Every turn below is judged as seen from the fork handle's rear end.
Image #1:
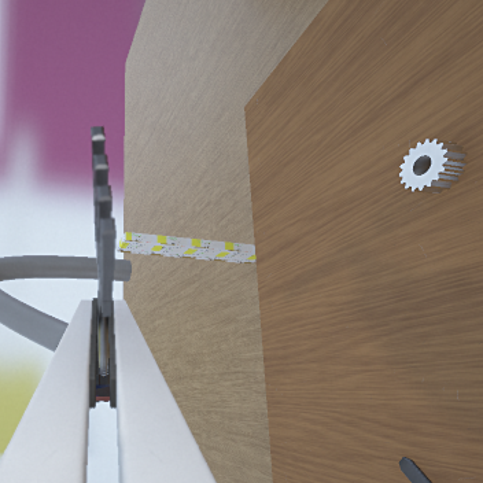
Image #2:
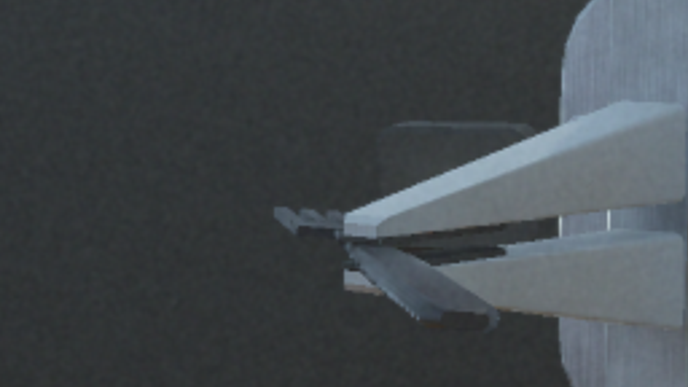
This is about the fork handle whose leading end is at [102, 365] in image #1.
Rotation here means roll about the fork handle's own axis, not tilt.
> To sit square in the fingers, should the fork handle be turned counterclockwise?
No
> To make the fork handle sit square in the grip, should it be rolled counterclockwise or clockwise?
Clockwise
